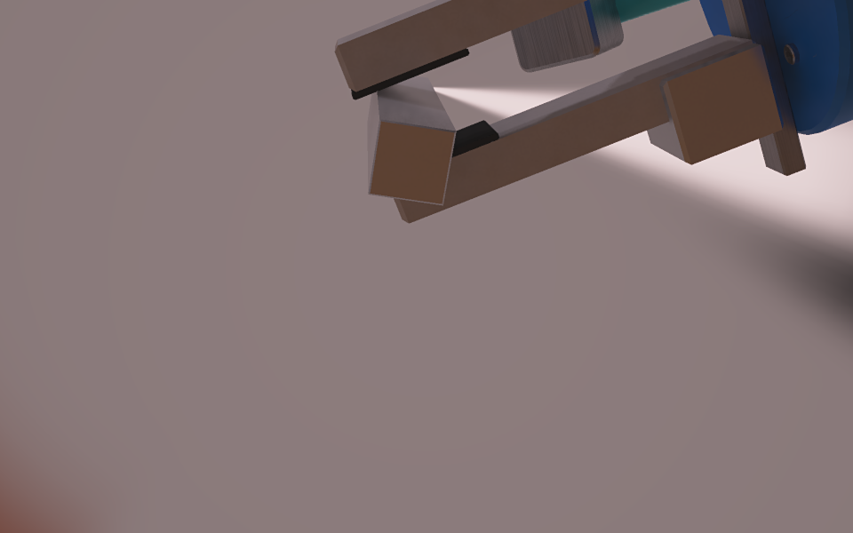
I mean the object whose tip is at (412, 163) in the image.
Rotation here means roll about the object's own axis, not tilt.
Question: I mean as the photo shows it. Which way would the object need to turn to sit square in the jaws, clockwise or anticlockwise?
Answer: anticlockwise

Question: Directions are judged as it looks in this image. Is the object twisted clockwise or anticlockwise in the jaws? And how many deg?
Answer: clockwise, 30 degrees
